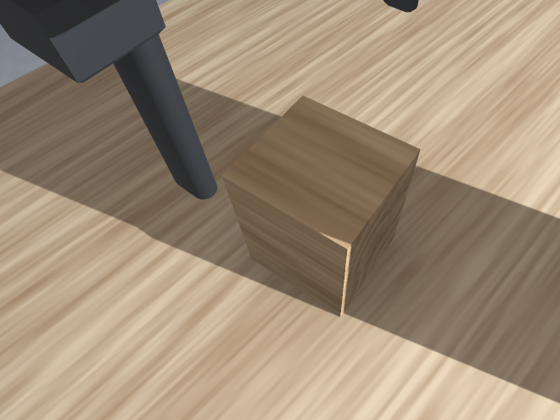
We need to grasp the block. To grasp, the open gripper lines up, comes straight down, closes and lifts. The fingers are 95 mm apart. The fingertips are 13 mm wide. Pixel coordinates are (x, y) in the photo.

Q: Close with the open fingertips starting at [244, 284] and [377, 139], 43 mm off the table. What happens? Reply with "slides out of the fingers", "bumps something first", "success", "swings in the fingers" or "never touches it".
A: success
